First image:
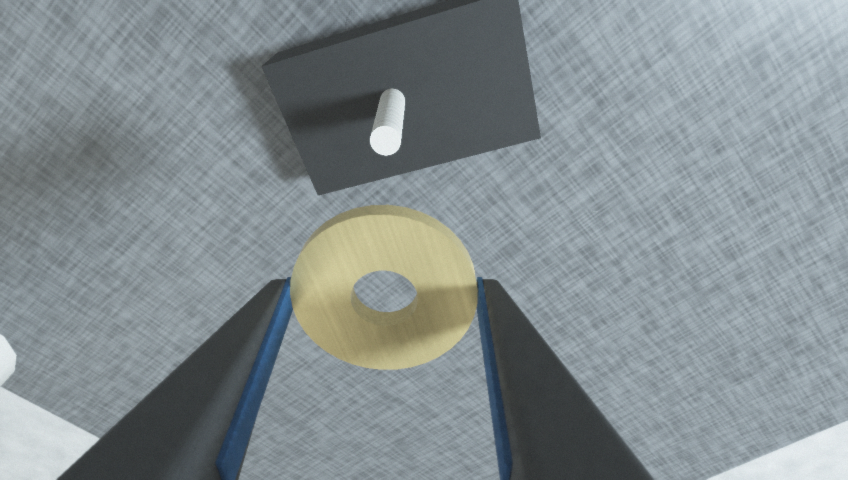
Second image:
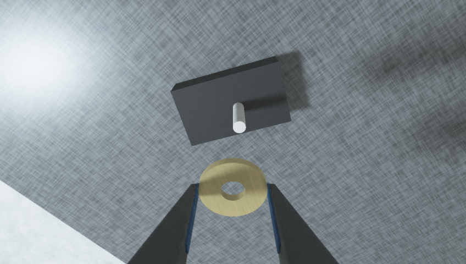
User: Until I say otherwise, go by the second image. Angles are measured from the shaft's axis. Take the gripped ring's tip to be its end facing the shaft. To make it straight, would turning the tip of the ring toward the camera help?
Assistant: No
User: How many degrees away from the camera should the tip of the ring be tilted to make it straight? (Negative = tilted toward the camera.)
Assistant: 3°
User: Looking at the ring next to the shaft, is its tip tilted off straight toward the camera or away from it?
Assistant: Its tip is tilted off toward the camera.
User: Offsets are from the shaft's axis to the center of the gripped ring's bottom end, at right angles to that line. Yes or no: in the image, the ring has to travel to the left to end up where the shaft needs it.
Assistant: No
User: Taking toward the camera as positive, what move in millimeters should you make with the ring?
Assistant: -1.1 mm
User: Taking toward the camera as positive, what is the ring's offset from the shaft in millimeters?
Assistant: 1.1 mm
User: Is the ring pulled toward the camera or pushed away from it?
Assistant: pulled
